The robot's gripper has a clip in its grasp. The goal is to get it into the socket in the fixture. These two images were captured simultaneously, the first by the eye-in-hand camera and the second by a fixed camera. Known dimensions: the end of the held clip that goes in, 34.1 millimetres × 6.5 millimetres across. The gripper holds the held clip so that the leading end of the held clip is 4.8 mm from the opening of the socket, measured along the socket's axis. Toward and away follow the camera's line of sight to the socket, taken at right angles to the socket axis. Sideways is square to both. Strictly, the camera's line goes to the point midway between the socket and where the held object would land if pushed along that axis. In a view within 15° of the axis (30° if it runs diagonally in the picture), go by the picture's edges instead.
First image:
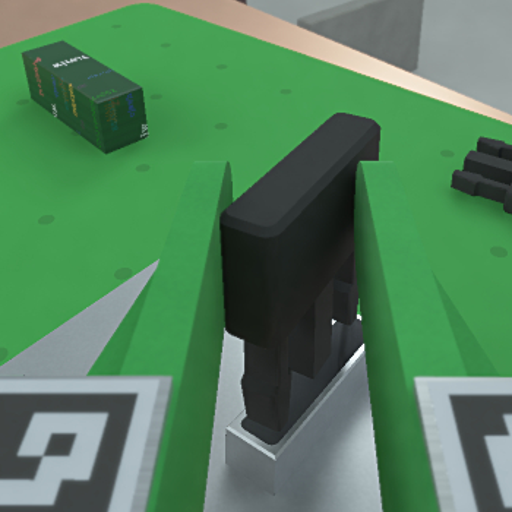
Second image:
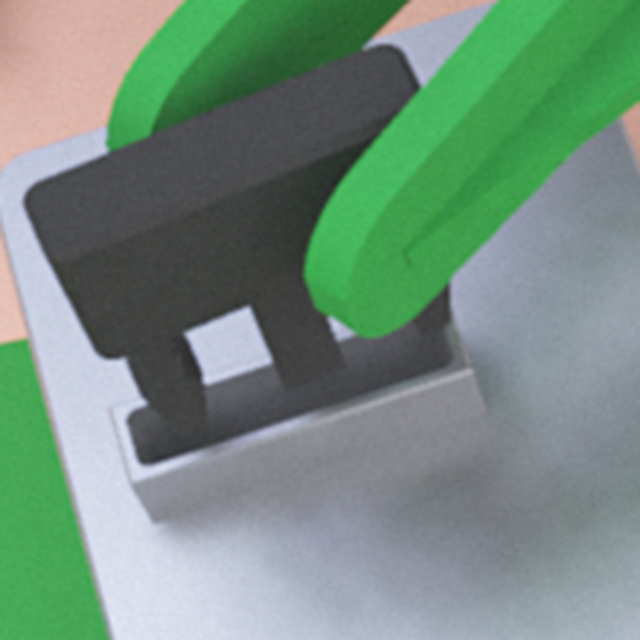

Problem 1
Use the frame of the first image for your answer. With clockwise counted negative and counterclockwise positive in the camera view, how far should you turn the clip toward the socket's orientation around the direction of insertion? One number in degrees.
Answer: -6°

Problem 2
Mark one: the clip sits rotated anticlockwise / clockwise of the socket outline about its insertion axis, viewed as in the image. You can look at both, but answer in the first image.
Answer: anticlockwise

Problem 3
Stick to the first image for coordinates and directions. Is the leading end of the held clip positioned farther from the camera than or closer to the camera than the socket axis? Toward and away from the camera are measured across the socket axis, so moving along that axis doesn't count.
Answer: Closer

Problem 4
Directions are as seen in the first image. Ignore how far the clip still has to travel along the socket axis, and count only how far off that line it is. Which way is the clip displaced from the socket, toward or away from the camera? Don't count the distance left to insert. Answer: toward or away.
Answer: toward

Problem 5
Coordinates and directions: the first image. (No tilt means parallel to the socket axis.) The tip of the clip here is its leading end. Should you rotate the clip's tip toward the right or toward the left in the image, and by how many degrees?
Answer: Toward the left, 2°

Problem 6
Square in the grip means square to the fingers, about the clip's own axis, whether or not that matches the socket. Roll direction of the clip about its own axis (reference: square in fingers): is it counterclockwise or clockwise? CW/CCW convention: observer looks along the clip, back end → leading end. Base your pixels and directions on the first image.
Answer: Clockwise
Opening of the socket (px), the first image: (313, 372)
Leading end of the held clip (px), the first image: (306, 361)
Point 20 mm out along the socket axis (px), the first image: (320, 285)
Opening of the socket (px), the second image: (290, 388)
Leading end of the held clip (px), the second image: (305, 356)
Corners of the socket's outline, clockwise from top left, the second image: (122, 412), (437, 307), (457, 364), (139, 471)
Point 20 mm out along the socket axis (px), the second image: (244, 291)
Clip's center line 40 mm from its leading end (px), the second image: (226, 150)
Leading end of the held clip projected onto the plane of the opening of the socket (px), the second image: (315, 379)
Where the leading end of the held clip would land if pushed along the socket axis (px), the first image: (304, 381)

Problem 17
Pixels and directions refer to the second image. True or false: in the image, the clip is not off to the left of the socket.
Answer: True

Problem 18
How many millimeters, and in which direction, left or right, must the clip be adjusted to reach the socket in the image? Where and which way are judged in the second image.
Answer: 2.9 mm, left
